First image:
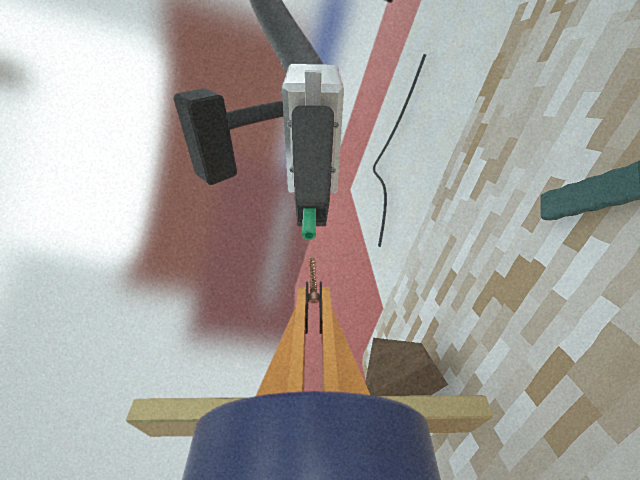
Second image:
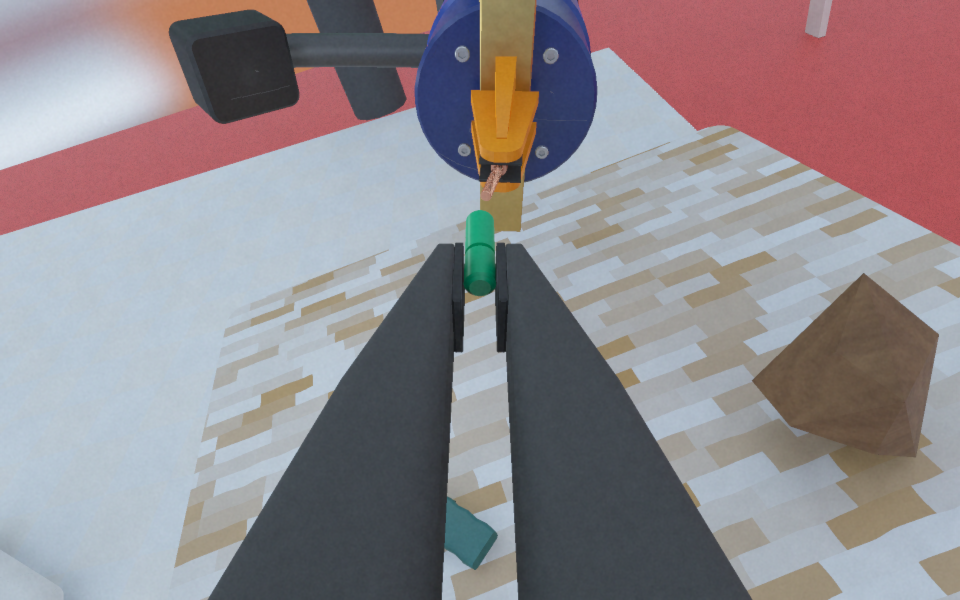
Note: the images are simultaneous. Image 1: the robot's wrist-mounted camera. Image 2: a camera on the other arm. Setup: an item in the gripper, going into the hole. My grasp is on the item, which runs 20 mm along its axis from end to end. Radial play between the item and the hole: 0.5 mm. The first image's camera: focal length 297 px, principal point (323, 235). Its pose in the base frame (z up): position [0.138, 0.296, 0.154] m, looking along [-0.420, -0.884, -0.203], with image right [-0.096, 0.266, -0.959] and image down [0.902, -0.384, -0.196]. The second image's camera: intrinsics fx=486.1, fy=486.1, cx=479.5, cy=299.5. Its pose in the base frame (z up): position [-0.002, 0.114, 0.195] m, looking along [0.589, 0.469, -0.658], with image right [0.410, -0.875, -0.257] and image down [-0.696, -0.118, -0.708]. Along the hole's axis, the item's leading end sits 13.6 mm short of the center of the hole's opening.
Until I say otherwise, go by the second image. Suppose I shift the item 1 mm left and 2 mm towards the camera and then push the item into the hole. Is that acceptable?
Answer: Not yet. Swing the item's tail end 13° left and 3° towards the camera, pivoting on its tip. Then make that move, and push it straight in.
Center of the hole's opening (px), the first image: (309, 235)
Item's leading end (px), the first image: (311, 258)
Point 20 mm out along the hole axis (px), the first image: (308, 266)
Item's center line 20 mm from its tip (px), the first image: (314, 301)
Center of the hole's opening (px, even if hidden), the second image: (480, 221)
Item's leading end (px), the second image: (485, 196)
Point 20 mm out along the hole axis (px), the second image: (480, 178)
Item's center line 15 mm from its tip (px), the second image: (497, 171)
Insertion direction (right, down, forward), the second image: [0.00, 0.69, -0.73]
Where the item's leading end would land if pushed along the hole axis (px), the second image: (486, 226)
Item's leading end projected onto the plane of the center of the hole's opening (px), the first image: (312, 237)
